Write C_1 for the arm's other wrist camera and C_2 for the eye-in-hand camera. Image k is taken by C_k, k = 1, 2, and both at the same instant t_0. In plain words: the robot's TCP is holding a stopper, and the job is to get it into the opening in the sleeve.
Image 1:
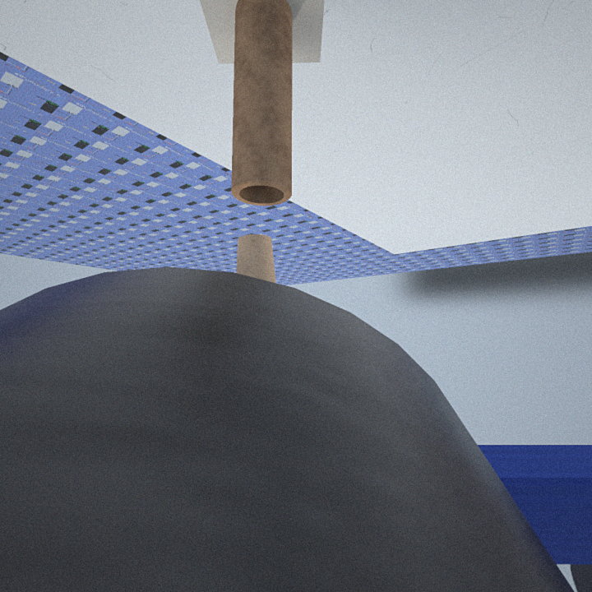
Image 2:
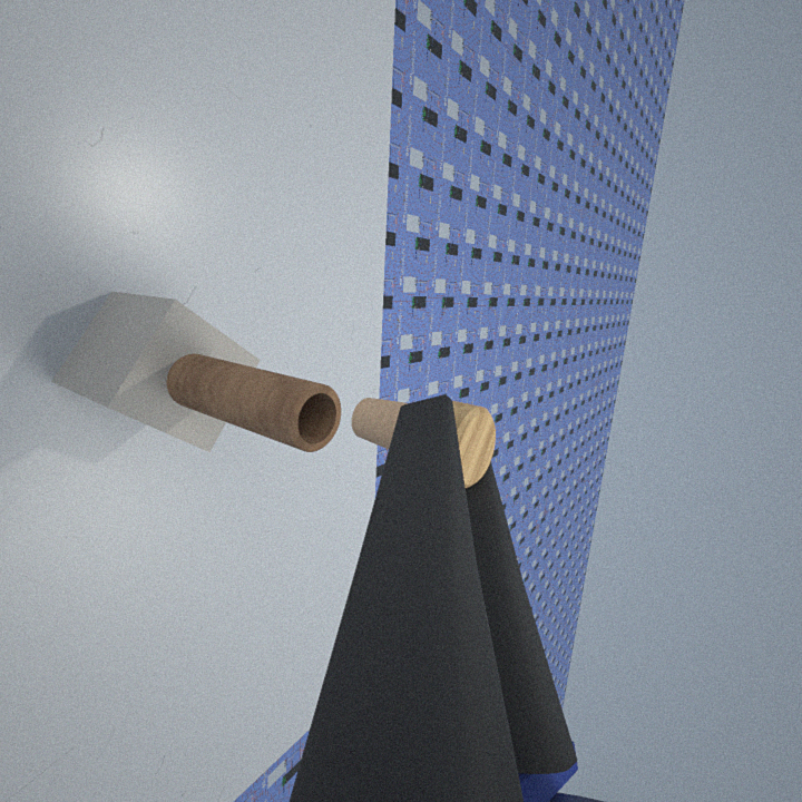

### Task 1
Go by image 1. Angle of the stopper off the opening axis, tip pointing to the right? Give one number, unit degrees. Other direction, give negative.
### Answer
-2.2
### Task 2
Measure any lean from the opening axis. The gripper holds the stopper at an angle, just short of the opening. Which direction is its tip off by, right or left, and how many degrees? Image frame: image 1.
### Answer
Left, 2.2 degrees
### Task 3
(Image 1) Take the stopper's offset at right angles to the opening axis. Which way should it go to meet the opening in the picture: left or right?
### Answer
Right
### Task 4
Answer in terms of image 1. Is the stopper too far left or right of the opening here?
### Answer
left
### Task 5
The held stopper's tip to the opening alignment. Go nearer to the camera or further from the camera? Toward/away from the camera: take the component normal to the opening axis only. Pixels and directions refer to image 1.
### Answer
nearer
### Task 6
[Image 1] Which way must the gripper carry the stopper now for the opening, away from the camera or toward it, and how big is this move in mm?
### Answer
Toward the camera, 4 mm.
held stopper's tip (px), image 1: (254, 239)
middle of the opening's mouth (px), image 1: (261, 195)
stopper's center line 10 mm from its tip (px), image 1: (255, 272)
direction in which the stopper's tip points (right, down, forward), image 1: [-0.04, -0.99, 0.12]
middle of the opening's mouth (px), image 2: (317, 418)
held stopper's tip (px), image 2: (365, 417)
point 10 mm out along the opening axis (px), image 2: (347, 427)
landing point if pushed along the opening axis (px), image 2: (330, 408)
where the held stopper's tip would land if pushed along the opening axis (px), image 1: (255, 200)
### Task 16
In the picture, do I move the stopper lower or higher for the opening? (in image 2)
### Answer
Move it lower in the picture.
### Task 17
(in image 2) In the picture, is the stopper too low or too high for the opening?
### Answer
It's too high in the picture.
